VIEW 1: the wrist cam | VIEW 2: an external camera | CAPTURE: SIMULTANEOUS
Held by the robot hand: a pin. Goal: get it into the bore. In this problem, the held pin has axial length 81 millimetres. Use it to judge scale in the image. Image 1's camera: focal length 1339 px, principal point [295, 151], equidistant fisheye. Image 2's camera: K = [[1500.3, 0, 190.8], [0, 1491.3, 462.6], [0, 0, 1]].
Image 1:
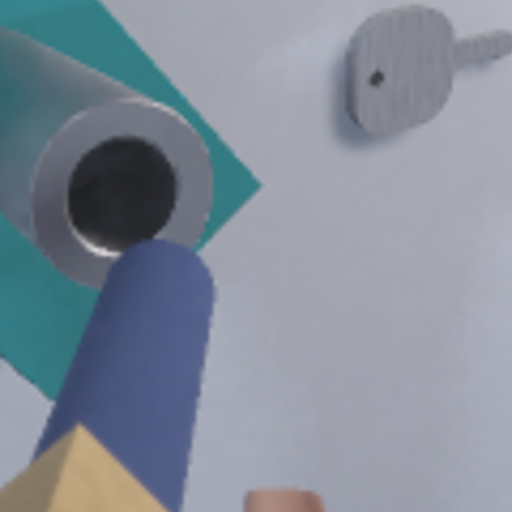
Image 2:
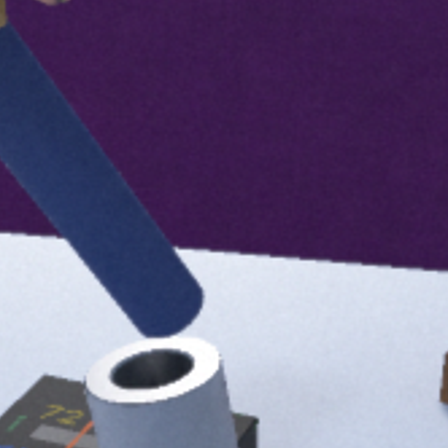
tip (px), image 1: [159, 292]
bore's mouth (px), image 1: [124, 196]
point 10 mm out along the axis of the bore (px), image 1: [154, 218]
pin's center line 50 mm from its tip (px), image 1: [102, 498]
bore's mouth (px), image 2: [152, 368]
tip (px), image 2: [169, 308]
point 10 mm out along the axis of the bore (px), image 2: [141, 316]
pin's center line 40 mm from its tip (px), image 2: [39, 137]
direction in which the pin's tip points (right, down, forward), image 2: [0.45, 0.54, 0.71]
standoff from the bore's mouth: 13.0 mm
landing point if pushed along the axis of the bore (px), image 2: [183, 379]
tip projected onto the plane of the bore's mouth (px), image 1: [120, 258]
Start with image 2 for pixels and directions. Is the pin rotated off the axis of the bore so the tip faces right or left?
right
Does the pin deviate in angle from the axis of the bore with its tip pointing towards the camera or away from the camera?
away
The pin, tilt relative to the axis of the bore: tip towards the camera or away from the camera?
away
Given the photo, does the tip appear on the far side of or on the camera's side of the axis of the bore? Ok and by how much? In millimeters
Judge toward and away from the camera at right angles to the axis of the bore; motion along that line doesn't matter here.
camera's side, 6.1 mm
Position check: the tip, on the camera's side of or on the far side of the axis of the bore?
camera's side
